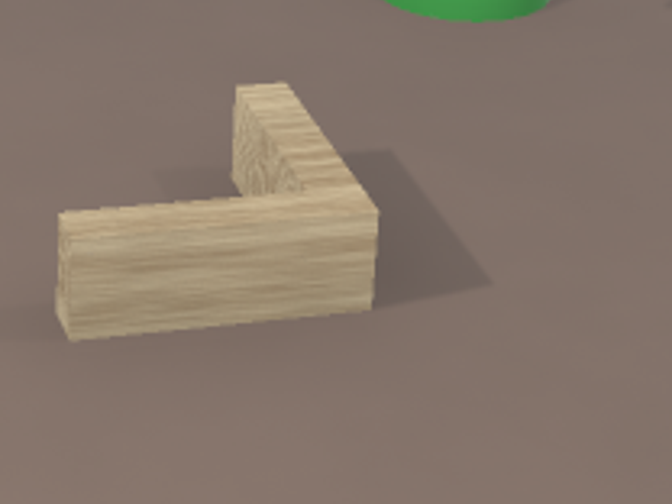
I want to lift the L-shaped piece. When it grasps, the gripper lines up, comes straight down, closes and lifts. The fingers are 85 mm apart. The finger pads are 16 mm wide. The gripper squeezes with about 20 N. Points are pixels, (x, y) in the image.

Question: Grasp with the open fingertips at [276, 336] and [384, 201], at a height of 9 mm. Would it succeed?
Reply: No
